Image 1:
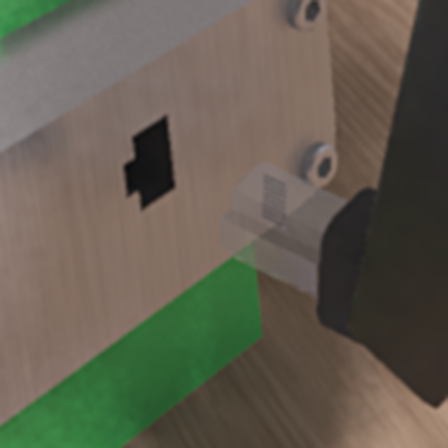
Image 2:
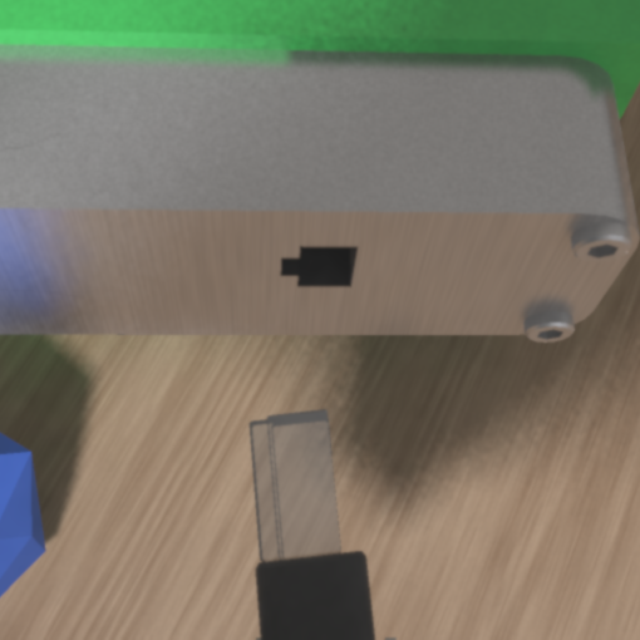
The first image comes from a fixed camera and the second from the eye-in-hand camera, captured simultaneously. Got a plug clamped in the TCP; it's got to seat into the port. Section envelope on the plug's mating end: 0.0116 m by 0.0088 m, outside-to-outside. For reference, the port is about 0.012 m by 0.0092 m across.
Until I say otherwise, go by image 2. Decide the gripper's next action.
Tilt the plug's tail end 5° to the left and 10° nearer to the camera, pivoting on its leading end. Roll it 4° clockwise, as seen from its tail end. Shift the plug 4 mm to the right and 2 mm further from the camera. Then push it straight in.
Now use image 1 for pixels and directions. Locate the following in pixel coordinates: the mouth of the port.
(154, 162)
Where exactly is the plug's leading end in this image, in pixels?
(245, 207)
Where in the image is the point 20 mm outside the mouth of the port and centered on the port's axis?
(266, 206)
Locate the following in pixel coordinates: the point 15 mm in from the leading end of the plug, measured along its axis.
(342, 254)
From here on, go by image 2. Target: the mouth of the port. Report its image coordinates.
(326, 267)
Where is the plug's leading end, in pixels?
(298, 418)
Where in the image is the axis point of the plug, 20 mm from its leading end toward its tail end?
(316, 604)
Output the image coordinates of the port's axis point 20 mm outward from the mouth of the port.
(329, 425)
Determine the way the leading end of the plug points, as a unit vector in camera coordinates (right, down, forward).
[-0.11, -0.94, 0.31]
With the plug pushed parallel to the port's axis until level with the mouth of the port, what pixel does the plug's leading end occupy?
(298, 261)
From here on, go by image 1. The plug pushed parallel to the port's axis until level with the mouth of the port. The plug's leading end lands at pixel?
(134, 164)
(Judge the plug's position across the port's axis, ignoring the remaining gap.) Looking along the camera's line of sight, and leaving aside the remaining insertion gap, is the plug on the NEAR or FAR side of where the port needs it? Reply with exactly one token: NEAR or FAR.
NEAR
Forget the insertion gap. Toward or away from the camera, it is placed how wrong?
Too much toward the camera
